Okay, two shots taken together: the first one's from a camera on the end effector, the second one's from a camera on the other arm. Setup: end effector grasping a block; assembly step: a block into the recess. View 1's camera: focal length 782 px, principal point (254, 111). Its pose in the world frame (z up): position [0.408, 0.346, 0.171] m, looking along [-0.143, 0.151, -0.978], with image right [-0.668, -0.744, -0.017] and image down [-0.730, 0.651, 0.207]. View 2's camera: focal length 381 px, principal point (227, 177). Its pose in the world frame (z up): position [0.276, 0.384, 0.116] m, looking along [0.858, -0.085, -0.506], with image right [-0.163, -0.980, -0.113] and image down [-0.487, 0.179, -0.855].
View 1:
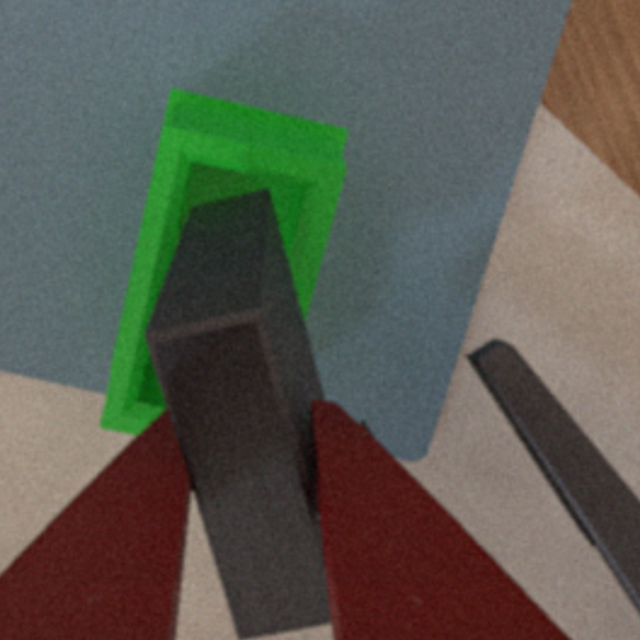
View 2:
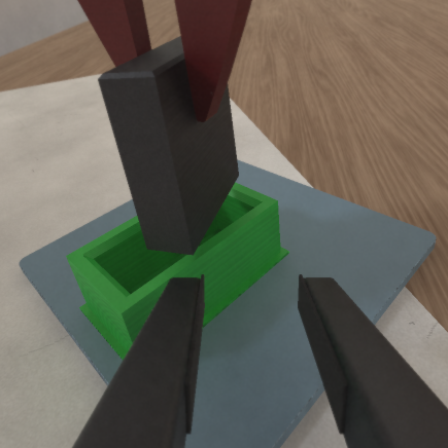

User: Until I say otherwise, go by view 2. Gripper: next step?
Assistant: Roll the block 28 degrees clockwise, as seen from its back end. Move the block 7.2 mm to the left and 3.2 mm further from the camera. Then slide it straight in.
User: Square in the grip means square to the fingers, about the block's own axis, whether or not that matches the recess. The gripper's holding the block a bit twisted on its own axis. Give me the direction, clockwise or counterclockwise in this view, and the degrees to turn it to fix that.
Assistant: Clockwise, 15°
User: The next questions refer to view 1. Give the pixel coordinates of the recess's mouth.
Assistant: (218, 303)
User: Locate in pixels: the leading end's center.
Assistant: (261, 305)
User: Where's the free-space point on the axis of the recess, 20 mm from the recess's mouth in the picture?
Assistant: (209, 364)
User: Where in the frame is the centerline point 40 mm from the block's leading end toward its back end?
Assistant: (250, 462)
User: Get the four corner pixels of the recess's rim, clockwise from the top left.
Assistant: (188, 163), (308, 191), (245, 432), (133, 408)
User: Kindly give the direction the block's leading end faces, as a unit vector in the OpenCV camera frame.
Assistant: [0.04, -0.19, 0.98]
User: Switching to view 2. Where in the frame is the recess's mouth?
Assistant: (177, 226)
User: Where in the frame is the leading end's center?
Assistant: (199, 210)
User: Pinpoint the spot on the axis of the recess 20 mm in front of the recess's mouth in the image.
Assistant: (163, 168)
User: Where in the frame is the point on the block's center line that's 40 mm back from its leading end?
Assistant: (172, 68)
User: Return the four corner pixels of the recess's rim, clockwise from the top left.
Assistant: (91, 253), (211, 183), (254, 202), (128, 289)
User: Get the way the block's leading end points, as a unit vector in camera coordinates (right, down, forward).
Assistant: [0.12, 0.87, 0.49]
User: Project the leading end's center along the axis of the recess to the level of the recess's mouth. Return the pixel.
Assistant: (202, 228)
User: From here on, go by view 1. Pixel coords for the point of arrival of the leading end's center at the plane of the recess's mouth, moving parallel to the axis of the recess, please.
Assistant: (261, 288)
